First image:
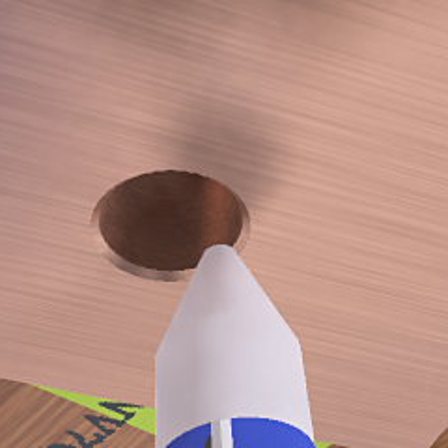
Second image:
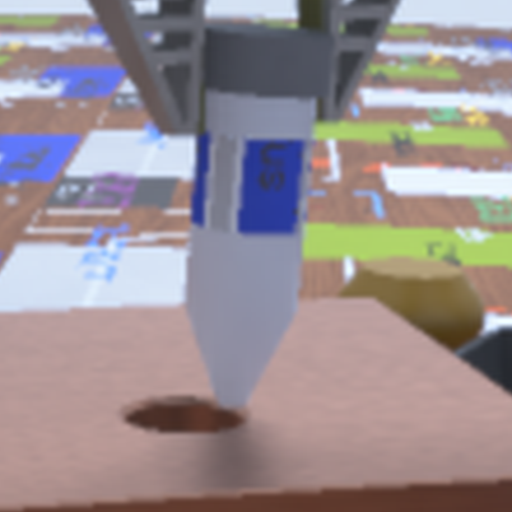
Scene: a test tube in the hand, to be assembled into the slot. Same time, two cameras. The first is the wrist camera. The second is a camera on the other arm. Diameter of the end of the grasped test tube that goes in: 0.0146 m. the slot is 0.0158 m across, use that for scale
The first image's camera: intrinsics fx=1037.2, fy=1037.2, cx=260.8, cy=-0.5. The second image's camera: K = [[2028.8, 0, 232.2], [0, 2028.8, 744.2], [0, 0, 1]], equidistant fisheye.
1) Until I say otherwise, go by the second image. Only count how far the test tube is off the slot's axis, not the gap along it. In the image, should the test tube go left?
Yes
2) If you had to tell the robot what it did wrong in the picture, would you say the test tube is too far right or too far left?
I'd say it's too far right.
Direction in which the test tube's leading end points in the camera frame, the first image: [-0.10, -0.59, 0.80]
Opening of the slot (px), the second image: (184, 414)
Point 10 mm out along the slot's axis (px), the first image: (168, 302)
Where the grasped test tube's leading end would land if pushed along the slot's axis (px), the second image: (231, 414)
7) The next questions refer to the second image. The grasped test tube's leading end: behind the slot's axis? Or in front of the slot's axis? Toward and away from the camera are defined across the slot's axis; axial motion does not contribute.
Behind
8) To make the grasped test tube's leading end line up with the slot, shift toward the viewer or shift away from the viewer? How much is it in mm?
Toward, 0.6 mm
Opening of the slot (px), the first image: (170, 228)
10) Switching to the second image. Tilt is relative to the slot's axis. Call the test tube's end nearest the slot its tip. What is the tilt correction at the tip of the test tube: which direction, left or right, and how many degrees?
Right, 3°
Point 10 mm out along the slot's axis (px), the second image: (186, 340)
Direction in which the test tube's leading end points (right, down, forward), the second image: [-0.08, 0.90, 0.42]
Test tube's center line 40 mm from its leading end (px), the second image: (258, 101)
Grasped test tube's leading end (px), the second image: (231, 404)
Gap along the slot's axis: 1.3 mm
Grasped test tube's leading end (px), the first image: (219, 255)
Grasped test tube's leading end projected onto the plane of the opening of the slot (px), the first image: (219, 246)
